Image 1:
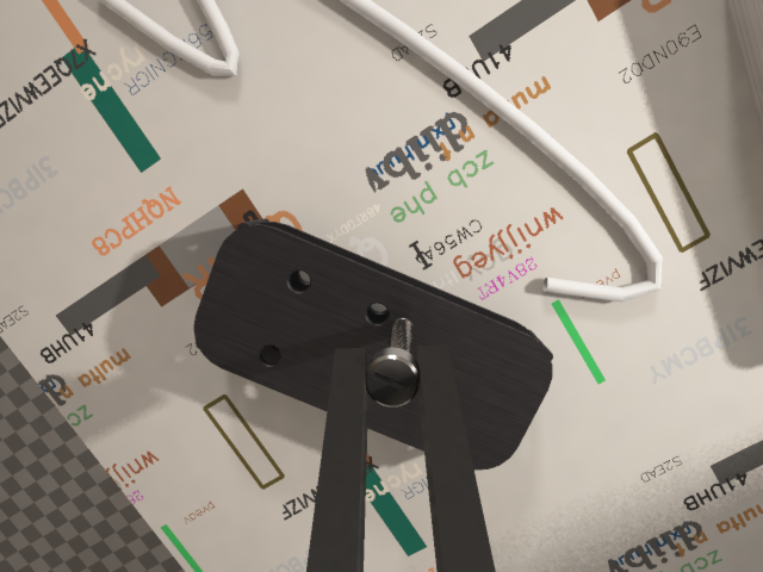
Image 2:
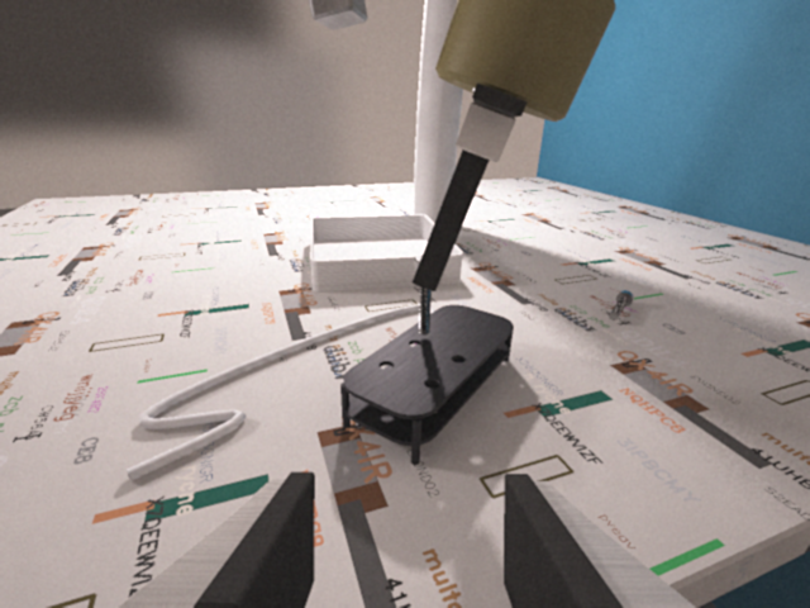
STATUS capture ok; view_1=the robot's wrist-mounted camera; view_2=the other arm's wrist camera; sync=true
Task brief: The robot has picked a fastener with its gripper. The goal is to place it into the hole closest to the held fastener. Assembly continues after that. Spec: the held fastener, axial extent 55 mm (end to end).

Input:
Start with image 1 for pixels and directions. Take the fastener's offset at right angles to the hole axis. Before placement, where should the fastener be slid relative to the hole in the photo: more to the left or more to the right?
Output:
It should be slid more to the left.
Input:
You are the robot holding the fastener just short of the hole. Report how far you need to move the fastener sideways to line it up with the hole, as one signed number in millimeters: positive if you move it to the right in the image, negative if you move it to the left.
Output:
-10.4 mm
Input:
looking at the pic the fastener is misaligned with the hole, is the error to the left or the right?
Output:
to the right
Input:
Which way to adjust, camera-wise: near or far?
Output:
Near.
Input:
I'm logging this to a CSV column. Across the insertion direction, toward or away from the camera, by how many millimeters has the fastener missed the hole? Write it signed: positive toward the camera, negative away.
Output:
-3.2
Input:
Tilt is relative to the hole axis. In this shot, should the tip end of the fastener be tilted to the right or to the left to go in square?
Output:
It should be tilted to the left.
